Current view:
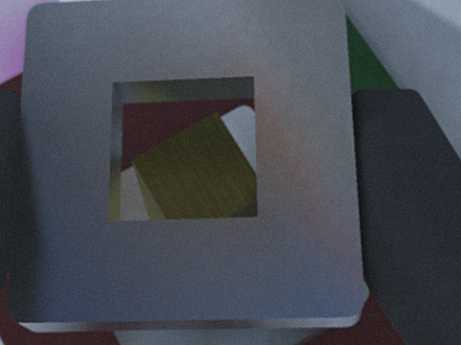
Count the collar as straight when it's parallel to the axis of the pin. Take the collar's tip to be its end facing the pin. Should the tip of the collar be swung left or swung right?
It should be swung left.
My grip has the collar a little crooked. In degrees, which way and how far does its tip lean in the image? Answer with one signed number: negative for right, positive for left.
-4.2°
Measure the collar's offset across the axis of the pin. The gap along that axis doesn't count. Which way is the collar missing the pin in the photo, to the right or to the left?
It's missing it to the left.
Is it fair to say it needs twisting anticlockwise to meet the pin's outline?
Yes
